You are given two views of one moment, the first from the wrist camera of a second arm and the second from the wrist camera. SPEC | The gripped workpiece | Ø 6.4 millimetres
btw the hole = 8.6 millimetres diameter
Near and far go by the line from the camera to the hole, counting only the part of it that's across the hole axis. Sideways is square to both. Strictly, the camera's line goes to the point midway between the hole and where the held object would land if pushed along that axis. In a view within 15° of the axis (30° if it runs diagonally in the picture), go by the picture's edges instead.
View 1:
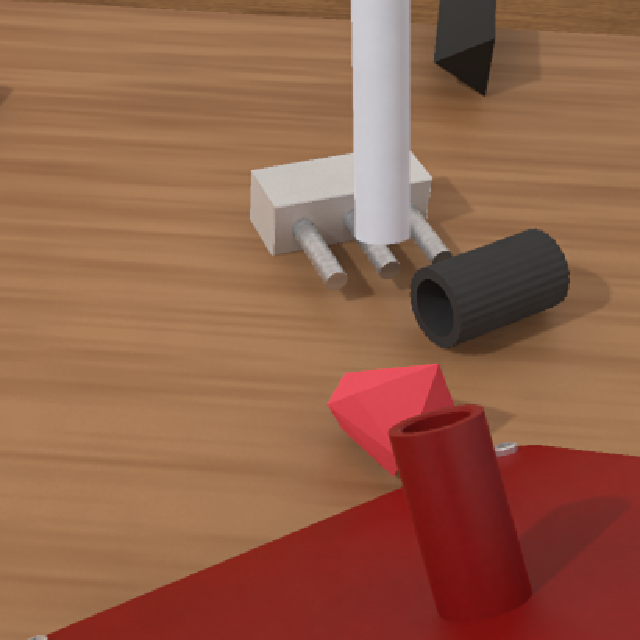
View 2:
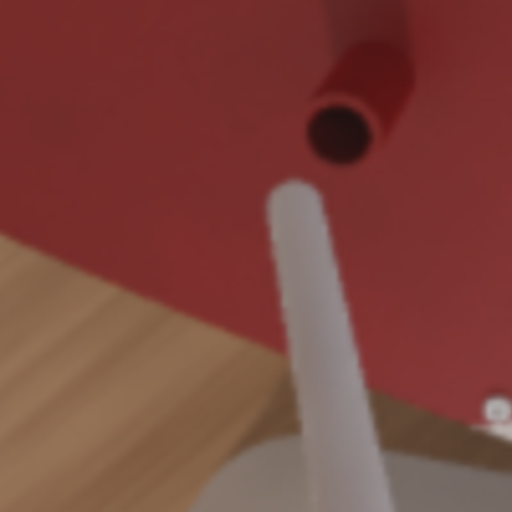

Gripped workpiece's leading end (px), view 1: [382, 236]
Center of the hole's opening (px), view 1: [435, 420]
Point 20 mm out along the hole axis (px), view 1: [392, 261]
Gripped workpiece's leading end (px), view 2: [294, 206]
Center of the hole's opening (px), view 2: [338, 135]
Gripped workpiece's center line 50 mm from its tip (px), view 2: [333, 408]
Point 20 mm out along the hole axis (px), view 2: [300, 192]
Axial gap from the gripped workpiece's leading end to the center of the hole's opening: 23.1 mm
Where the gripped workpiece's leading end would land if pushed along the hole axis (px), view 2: [338, 138]
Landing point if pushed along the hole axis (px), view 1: [432, 421]
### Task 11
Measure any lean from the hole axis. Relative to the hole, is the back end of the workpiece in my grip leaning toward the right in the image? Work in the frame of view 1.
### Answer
Yes
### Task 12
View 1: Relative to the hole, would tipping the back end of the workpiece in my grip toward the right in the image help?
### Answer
No
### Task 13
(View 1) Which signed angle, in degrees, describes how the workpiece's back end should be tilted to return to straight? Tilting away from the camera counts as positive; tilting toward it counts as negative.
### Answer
+13°
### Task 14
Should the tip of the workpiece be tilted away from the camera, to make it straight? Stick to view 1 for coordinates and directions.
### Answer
No
